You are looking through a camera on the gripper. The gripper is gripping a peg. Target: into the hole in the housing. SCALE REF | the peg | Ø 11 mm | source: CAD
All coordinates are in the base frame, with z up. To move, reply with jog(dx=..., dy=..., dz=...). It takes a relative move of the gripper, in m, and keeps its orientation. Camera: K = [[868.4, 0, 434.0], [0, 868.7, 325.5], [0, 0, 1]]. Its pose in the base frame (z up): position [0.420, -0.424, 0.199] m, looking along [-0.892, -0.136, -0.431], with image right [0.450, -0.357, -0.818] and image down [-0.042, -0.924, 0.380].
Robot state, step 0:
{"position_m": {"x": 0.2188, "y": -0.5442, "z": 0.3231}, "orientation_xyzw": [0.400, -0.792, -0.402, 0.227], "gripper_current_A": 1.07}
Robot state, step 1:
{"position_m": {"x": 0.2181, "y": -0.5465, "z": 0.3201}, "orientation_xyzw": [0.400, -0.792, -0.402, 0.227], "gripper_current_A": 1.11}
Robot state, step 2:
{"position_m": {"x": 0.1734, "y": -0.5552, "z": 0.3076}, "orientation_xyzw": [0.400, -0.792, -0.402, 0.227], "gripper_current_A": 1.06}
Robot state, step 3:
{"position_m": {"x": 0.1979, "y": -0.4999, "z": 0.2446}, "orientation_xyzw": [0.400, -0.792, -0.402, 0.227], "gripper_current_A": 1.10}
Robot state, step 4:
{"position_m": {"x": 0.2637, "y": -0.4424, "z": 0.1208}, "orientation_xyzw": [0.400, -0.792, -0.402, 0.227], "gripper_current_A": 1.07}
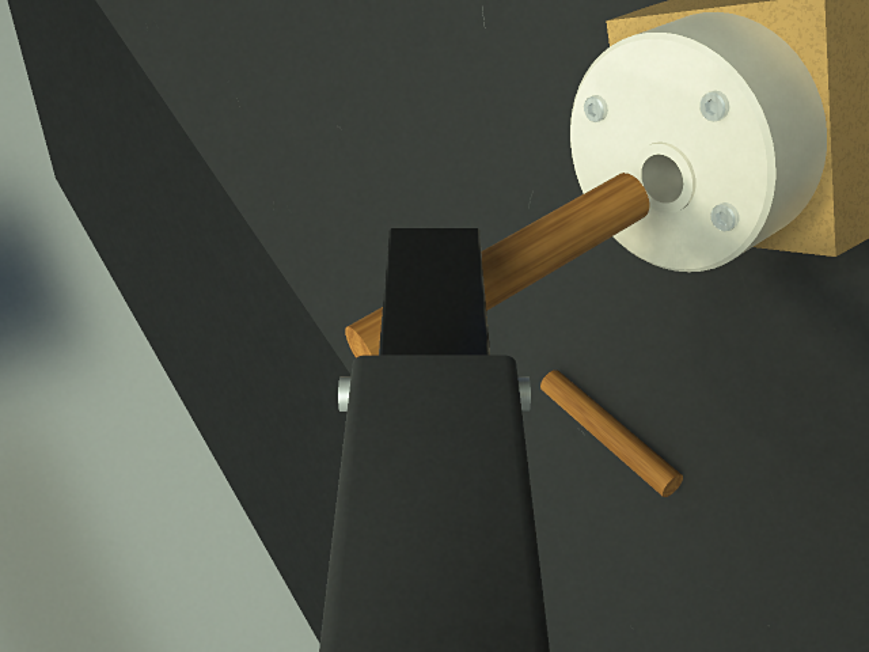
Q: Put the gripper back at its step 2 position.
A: jog(dx=-0.0903, dy=-0.1128, dz=0.1868)
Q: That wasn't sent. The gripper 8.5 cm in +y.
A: jog(dx=0.0000, dy=0.0850, dz=0.0000)
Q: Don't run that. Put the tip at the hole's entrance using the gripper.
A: jog(dx=-0.0029, dy=0.0005, dz=-0.0125)
